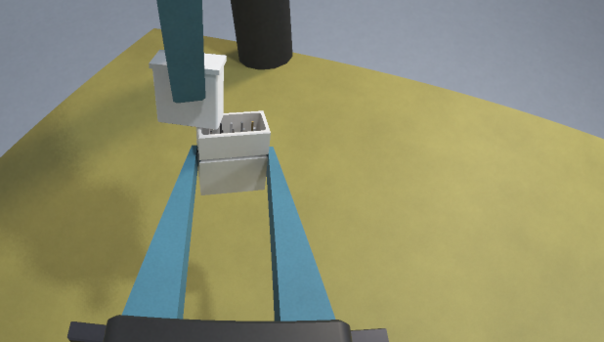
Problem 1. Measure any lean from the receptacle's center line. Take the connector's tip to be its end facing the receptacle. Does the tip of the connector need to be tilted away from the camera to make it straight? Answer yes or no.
yes
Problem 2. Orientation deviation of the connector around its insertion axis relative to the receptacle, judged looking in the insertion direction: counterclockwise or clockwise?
clockwise
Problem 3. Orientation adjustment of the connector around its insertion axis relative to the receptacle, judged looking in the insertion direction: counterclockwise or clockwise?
counterclockwise
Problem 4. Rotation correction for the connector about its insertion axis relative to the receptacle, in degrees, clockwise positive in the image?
-20
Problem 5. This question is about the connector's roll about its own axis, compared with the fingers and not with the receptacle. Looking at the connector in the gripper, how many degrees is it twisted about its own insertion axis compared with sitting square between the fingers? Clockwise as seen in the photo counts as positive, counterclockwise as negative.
20°
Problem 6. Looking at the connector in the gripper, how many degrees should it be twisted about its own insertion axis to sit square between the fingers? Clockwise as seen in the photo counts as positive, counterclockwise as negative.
-20°
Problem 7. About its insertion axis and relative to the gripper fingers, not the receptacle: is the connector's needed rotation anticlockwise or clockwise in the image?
anticlockwise
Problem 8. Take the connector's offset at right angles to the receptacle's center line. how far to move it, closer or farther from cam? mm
closer, 3 mm
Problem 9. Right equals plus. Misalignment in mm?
-16 mm
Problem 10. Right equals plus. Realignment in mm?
16 mm
